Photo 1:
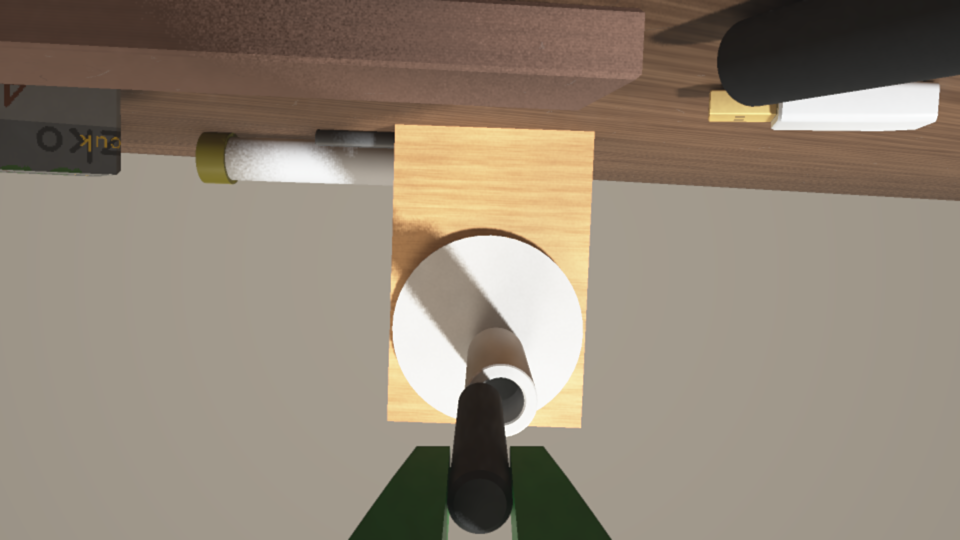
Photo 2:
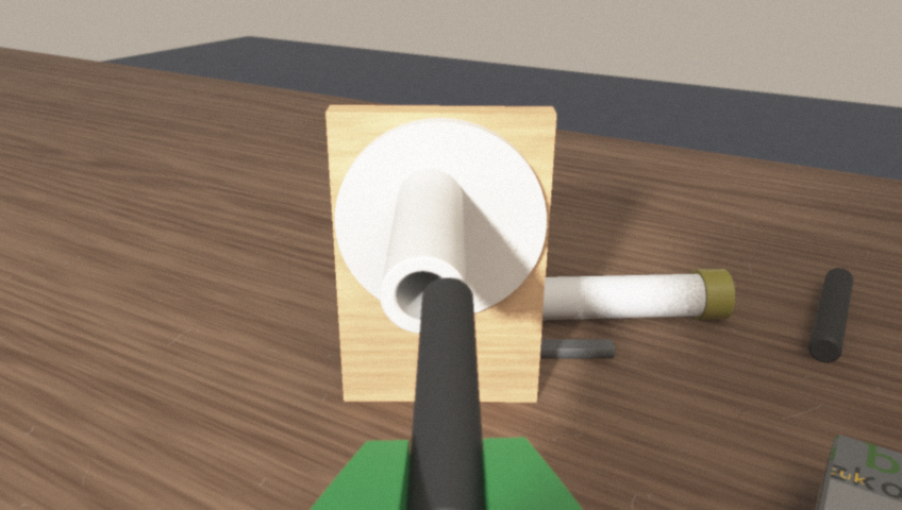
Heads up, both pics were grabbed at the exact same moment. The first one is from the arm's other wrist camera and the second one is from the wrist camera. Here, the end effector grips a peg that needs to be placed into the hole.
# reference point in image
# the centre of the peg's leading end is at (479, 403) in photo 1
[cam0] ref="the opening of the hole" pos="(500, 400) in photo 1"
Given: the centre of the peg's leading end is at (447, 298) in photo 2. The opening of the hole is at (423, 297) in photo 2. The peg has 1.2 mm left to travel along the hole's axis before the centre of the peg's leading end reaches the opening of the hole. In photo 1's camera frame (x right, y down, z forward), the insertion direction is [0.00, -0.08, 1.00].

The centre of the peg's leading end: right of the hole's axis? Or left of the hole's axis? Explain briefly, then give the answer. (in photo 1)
Tip at (479, 403), hole at (500, 400)
Gap along the axis ≈ 1.2 mm
Pushed straight in, it lands at (479, 401)
Its miss has a component of 20.8 px left
Scale that way ≈ 4.11 px/mm
Offset = 20.8 / 4.11 = 5.1 mm
Answer: Left
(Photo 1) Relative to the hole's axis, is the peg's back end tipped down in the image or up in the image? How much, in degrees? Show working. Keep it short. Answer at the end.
Tip at (479, 403)
50 mm back along its center line: (479, 471)
If it were straight, that would be at (479, 471)
The difference has a component of 0.0 px down in the image
At about 5.42 px/mm, that's 0.0 / 5.42 = 0.0 mm
Its back end leans asin(0.0 / 50) = 0° that way
Answer: 0 degrees
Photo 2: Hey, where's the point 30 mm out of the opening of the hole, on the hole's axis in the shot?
(417, 379)
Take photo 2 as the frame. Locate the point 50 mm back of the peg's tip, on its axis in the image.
(446, 460)
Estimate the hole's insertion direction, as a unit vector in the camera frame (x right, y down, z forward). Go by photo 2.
[0.00, -0.42, 0.91]
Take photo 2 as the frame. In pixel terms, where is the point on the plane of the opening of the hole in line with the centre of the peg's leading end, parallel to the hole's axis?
(447, 295)
